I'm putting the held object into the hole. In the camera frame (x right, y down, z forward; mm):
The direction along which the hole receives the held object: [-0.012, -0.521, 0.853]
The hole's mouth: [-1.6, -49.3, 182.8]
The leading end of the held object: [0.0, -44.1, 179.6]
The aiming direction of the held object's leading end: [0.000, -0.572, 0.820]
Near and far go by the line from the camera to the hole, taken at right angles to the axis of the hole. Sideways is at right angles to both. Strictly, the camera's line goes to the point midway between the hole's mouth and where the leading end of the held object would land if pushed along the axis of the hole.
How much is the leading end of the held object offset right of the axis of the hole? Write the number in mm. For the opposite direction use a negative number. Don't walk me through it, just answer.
1

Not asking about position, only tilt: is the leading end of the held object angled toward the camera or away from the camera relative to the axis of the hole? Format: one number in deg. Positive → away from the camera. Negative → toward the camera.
-3.4

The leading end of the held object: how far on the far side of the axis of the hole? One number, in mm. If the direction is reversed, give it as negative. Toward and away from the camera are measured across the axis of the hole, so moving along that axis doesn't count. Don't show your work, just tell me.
3

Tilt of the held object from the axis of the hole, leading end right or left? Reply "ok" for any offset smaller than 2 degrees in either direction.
ok
